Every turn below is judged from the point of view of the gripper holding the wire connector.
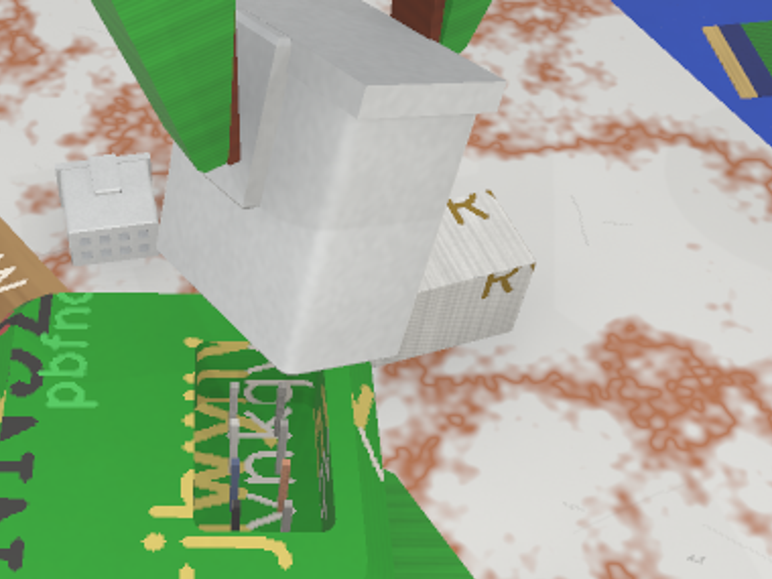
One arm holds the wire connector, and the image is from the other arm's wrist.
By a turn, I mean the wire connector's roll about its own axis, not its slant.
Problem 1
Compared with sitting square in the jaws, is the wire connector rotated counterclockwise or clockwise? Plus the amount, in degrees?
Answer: counterclockwise, 3°
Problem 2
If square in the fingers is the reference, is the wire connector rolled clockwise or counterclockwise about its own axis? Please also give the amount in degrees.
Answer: counterclockwise, 3°
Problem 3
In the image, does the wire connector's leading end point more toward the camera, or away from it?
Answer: away
